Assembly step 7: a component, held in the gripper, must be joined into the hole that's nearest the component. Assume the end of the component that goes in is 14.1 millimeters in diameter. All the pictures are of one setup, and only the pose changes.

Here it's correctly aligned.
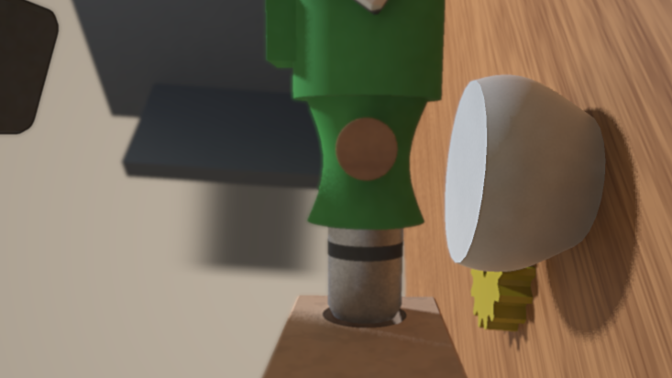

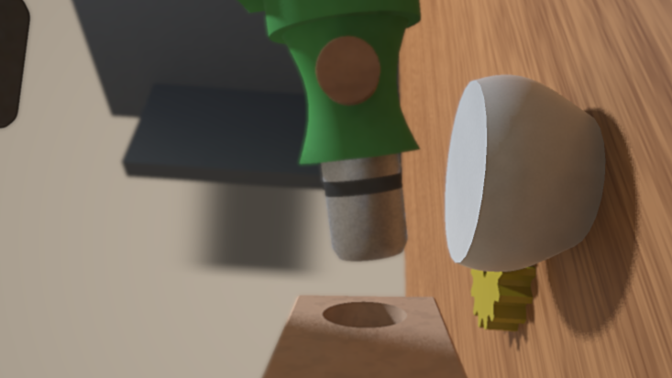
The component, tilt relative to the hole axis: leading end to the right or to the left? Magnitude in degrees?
7 deg right

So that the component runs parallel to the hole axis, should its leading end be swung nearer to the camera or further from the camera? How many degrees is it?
0 deg

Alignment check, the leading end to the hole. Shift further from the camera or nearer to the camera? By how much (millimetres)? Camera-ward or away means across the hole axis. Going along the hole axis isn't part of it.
1.4 mm further

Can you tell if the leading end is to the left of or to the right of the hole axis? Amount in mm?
1.1 mm right

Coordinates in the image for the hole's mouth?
(364, 313)

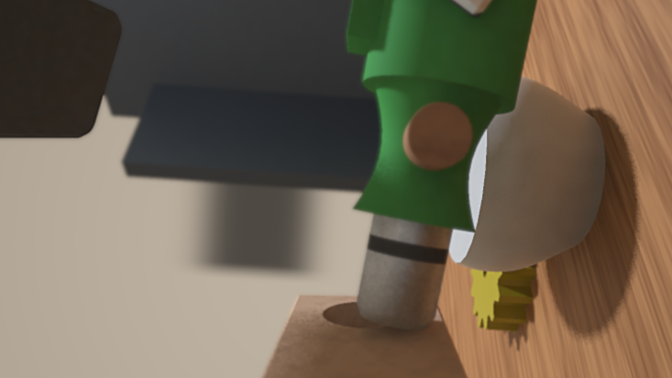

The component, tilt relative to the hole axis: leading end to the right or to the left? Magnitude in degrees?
10 deg left

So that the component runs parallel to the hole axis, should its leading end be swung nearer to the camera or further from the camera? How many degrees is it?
7 deg further

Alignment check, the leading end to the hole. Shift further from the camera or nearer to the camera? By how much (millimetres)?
7.4 mm further

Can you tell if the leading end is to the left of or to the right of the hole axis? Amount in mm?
5.3 mm right

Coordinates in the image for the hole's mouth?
(364, 313)

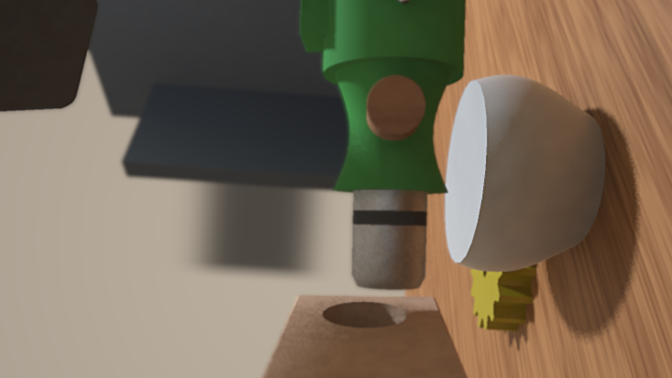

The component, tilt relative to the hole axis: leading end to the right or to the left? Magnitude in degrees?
0 deg

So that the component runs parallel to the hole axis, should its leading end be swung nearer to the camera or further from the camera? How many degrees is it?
9 deg further

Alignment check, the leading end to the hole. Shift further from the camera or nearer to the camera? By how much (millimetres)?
1.0 mm nearer

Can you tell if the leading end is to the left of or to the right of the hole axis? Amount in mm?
4.4 mm right

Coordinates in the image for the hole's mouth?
(364, 313)

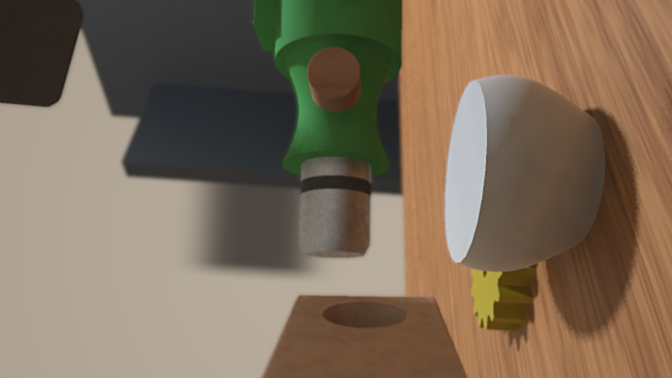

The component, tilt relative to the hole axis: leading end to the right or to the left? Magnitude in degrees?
1 deg left

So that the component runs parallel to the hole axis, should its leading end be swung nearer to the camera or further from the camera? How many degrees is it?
19 deg further

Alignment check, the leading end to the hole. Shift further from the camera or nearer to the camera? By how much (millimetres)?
5.9 mm nearer

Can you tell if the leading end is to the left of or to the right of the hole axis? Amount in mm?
5.9 mm left

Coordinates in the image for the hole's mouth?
(364, 313)

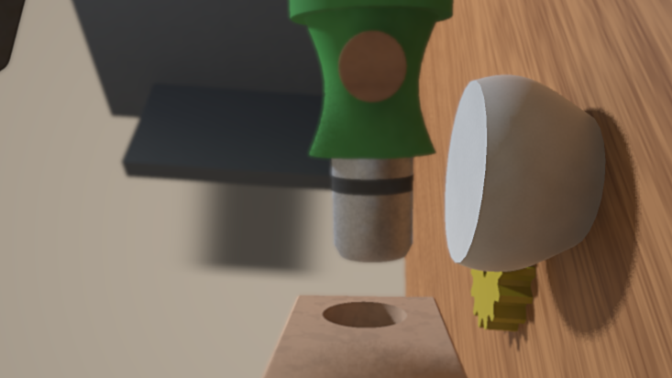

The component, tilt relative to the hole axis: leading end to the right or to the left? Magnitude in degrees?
1 deg right

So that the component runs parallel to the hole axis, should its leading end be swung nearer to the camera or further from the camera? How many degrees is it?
3 deg nearer

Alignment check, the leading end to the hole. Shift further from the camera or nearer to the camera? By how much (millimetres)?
4.1 mm further

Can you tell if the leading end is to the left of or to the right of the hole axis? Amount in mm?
1.5 mm right

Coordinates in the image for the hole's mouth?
(364, 313)

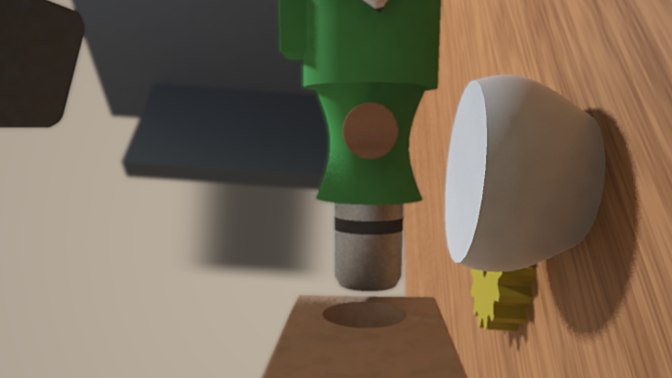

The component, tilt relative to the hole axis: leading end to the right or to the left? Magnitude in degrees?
0 deg

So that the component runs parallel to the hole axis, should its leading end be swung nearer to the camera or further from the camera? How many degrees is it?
0 deg

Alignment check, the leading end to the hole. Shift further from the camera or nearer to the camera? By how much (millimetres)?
10.9 mm nearer

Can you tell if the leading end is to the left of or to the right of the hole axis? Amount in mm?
0.6 mm right

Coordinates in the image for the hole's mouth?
(364, 313)

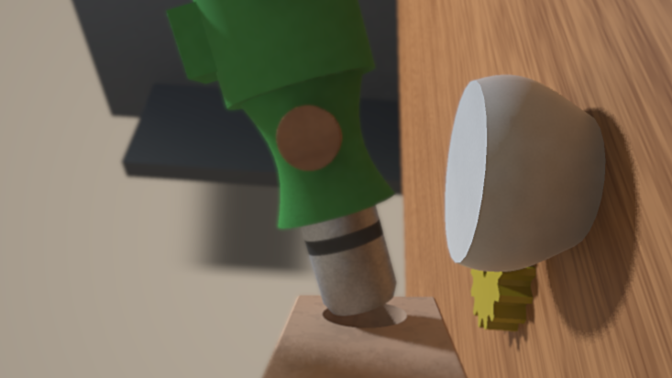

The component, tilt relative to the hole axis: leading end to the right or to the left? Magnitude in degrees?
16 deg right

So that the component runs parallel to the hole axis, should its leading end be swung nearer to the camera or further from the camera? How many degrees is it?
1 deg nearer

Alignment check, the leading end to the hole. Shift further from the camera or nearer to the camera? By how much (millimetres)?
2.7 mm further

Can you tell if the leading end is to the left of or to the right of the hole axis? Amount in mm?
0.3 mm left

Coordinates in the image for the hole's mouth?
(364, 313)
